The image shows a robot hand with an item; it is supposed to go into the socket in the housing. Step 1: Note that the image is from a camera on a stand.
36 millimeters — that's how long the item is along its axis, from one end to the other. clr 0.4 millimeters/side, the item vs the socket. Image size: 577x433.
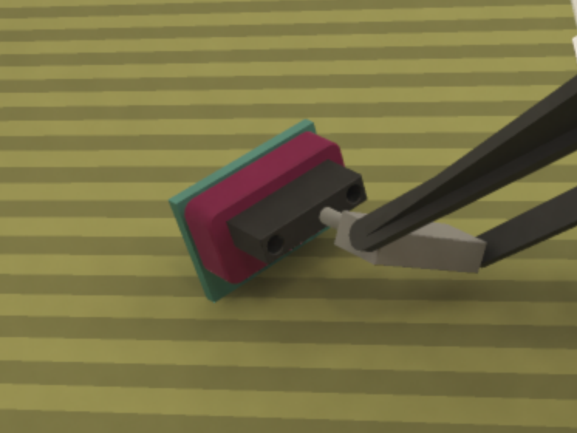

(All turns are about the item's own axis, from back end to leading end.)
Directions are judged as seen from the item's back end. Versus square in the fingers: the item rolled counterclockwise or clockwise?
counterclockwise

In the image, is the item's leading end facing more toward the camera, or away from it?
away
